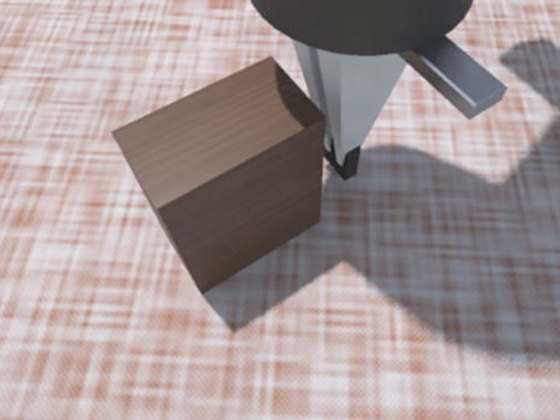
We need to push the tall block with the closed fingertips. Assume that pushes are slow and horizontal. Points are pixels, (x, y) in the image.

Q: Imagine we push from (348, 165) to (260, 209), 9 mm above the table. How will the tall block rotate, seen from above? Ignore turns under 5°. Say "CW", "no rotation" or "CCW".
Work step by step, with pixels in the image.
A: In the image, it goes mostly left.
The center of mass is at (233, 184). Projected to the push's height, it's at (241, 218).
The push's line passes through the center of mass.
Pushing left, through the center of mass, slides it with almost no turn.
Answer: no rotation
